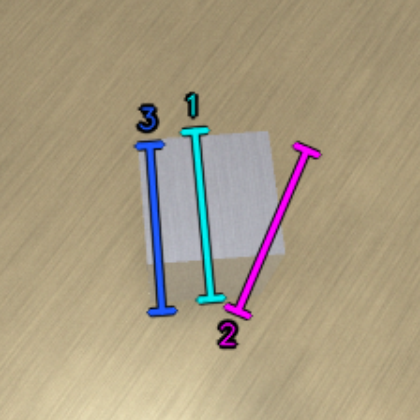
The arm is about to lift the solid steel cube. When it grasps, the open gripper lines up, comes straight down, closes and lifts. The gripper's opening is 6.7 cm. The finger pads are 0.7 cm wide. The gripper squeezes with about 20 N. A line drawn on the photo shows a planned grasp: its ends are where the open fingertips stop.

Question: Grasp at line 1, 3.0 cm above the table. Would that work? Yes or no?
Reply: Yes
